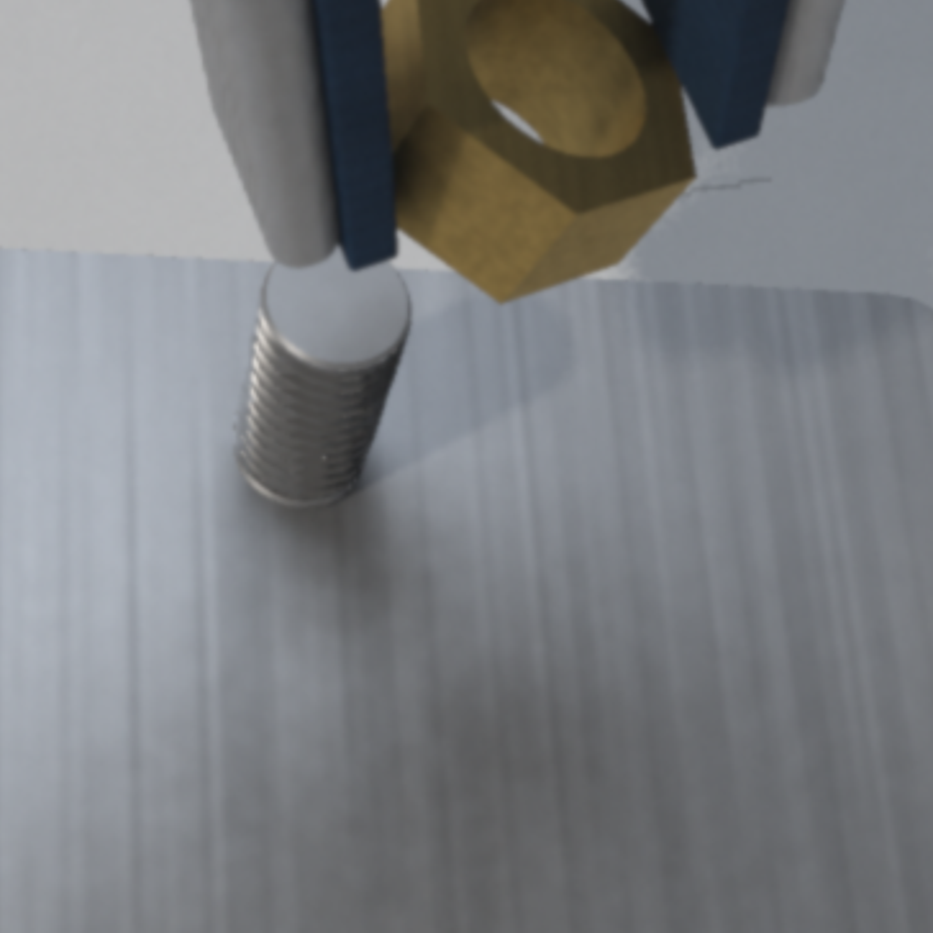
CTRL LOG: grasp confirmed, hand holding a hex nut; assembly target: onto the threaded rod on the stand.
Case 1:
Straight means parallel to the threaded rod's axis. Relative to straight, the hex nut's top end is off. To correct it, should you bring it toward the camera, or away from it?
toward
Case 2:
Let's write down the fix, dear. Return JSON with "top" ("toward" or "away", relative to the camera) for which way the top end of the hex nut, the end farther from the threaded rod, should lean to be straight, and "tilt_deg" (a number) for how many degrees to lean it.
{"top": "toward", "tilt_deg": 8}
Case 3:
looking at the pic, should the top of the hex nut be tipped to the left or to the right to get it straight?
left
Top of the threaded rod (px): (337, 300)
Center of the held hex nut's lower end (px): (481, 169)
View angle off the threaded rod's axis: 34 degrees
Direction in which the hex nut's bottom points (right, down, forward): [-0.45, 0.39, 0.80]
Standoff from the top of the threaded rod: 13.6 mm
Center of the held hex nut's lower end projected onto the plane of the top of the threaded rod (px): (426, 332)
